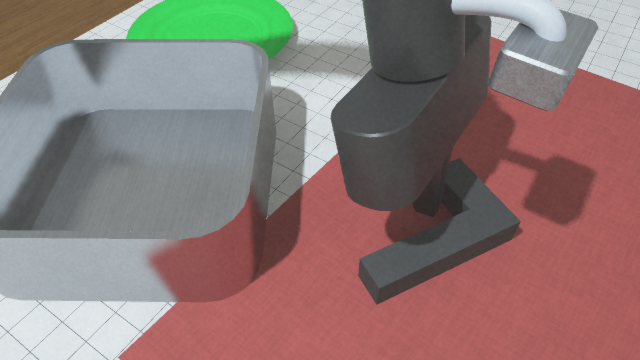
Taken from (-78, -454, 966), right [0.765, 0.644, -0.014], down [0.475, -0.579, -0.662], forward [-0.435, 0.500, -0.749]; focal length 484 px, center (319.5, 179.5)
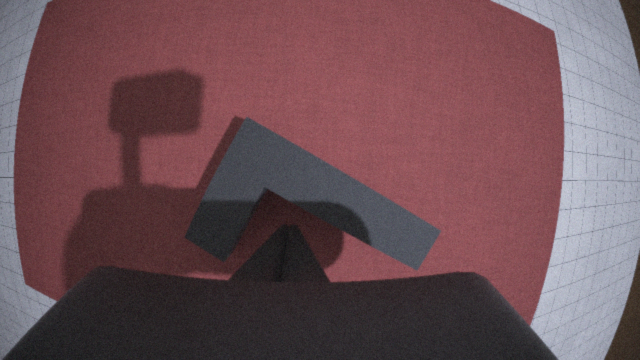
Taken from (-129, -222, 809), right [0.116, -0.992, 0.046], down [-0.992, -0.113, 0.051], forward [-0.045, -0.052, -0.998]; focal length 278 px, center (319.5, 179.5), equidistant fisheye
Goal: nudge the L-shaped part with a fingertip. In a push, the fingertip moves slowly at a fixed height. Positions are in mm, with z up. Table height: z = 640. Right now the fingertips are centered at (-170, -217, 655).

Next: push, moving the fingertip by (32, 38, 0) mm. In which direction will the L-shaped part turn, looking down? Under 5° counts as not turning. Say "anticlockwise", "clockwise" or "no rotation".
clockwise

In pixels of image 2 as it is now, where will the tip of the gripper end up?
(229, 174)

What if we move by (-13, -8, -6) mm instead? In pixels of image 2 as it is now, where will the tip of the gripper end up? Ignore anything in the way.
(301, 255)

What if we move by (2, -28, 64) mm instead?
(358, 284)

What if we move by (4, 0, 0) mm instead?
(290, 231)
